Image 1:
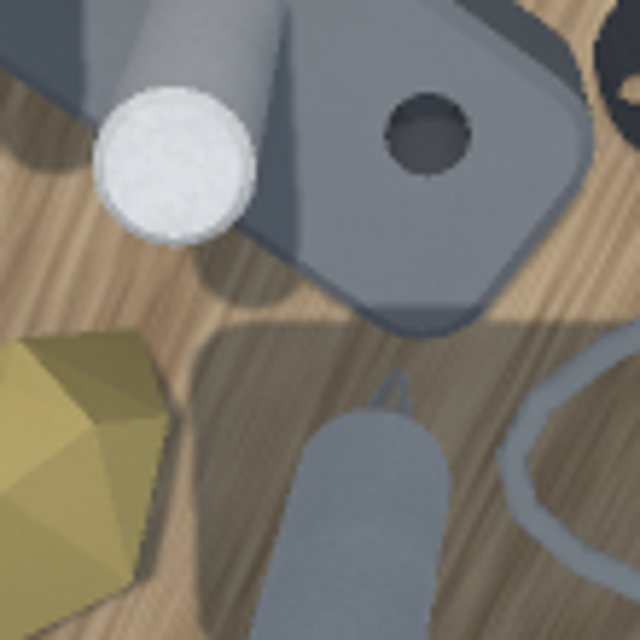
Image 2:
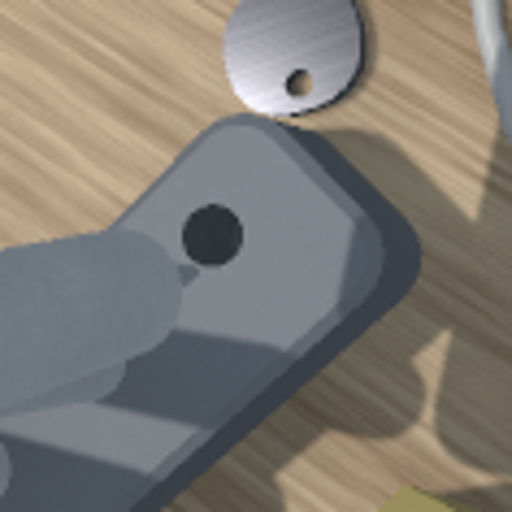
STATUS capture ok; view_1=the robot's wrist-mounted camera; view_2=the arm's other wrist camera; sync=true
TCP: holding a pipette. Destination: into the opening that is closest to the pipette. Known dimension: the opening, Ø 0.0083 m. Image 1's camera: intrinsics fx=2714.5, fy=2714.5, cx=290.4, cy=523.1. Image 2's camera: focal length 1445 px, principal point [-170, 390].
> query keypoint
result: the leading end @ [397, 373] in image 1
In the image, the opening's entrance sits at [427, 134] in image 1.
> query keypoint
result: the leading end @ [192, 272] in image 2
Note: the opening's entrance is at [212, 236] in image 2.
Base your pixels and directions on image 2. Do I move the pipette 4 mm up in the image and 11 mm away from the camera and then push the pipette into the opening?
Not yet. Swing the pipette's back end 5.1° up in the image, pivoting on its leading end. Then make that move, and push it straight in.
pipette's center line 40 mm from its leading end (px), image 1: [350, 584]
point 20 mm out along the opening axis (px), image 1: [429, 193]
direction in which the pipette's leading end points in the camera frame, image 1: [0.12, -0.44, 0.89]
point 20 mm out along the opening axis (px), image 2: [156, 232]
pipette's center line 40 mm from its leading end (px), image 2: [42, 315]
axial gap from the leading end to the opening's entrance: 37 mm
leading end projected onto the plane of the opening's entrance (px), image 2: [291, 272]
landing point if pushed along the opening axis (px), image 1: [398, 245]
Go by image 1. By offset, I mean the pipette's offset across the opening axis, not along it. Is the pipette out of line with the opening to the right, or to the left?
left
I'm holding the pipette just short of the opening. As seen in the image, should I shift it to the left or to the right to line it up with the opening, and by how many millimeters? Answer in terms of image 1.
To the right, 3 mm
